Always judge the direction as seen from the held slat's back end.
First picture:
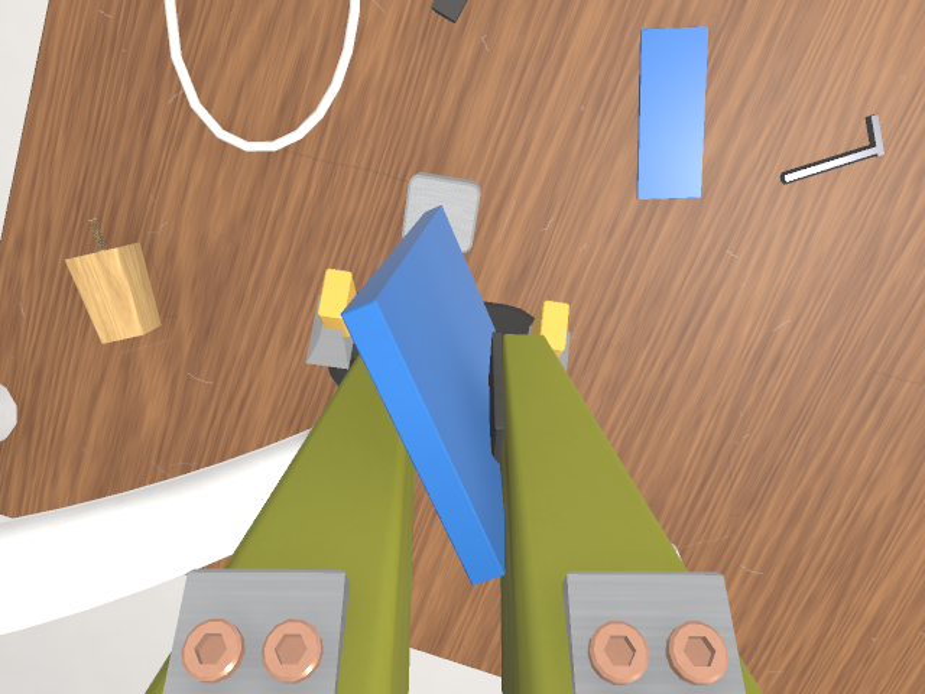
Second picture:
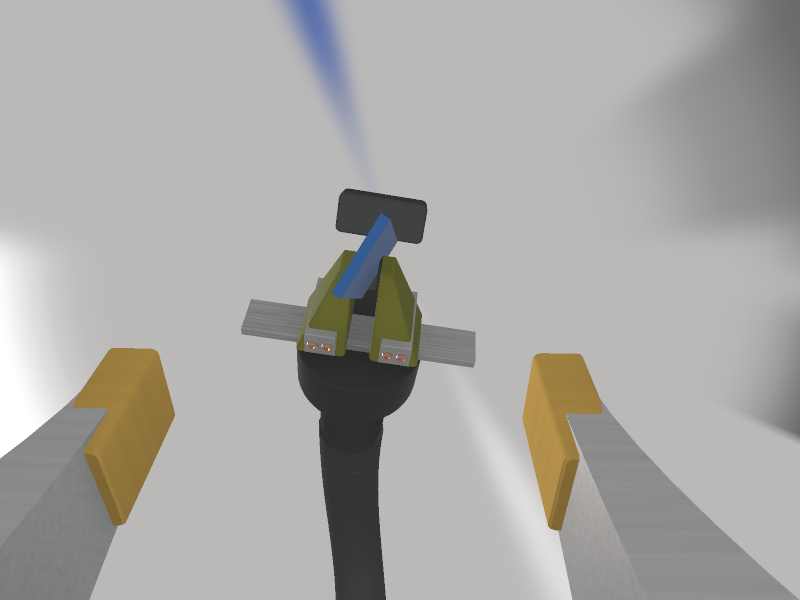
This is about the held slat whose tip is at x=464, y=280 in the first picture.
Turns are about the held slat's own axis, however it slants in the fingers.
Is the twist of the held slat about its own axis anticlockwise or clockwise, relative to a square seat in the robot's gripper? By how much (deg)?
23.6° anticlockwise
